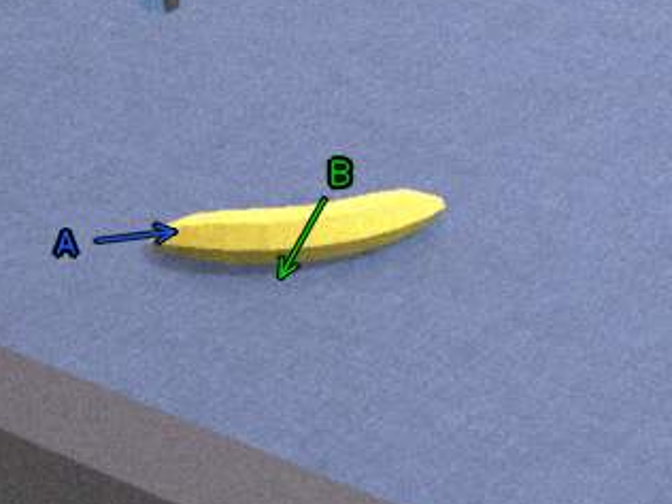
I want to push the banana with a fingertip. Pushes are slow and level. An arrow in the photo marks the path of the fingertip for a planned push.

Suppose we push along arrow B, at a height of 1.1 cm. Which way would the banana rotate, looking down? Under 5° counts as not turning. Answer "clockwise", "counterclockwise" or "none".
clockwise
